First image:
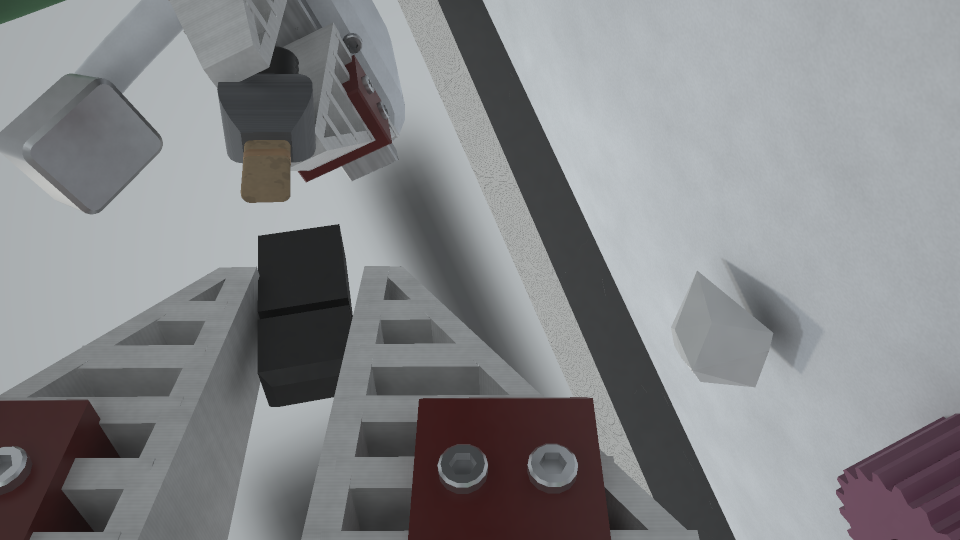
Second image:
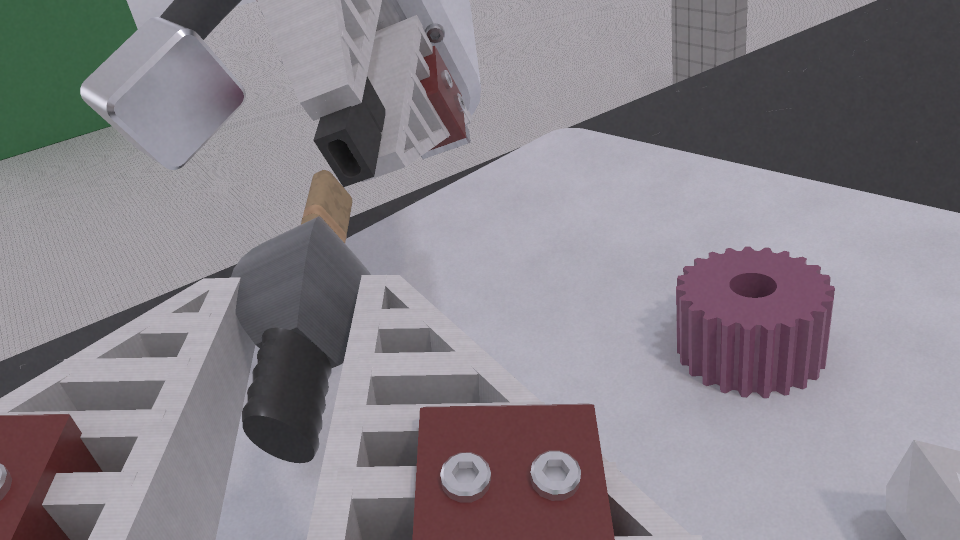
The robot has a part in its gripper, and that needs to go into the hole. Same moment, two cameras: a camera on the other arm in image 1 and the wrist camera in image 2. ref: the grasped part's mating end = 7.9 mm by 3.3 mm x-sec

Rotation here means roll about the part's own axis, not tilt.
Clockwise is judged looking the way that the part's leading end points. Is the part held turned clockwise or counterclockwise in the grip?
counterclockwise
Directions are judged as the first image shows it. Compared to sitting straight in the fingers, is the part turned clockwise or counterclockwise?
clockwise
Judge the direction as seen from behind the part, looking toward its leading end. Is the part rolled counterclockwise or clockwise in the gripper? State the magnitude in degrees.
28.0 deg counterclockwise
